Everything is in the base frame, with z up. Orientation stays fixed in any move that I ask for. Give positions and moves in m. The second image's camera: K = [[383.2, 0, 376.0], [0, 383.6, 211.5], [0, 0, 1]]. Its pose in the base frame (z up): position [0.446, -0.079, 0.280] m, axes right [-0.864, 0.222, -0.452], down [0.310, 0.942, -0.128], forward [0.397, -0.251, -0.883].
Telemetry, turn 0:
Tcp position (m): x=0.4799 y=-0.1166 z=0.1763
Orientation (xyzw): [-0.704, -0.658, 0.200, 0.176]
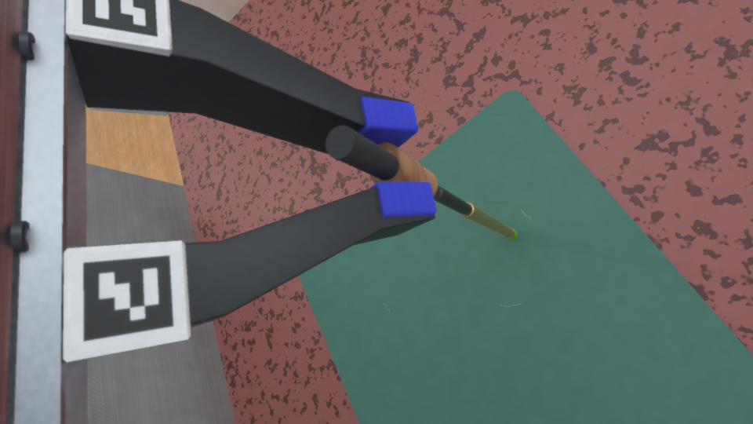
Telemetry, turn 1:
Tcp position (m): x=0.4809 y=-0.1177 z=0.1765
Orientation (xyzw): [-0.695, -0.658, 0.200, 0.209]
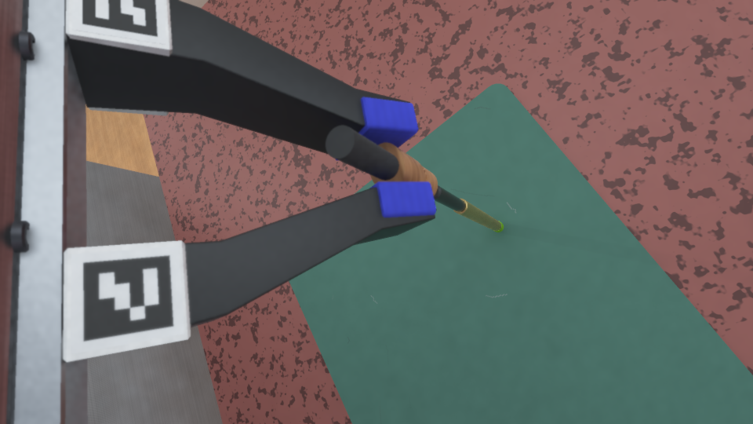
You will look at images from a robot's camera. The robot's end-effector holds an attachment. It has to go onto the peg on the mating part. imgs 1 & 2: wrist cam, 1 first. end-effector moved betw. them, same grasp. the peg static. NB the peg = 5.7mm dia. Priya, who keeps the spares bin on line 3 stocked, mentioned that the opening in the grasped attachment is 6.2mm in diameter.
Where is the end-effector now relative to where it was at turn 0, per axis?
x=0.0010 y=-0.0011 z=0.0002

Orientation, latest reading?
[-0.695, -0.658, 0.200, 0.209]

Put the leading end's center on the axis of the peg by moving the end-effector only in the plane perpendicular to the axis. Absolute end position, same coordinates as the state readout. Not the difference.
x=0.4807 y=-0.1177 z=0.1765

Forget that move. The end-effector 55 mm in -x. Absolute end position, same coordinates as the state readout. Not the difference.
x=0.4259 y=-0.1177 z=0.1765
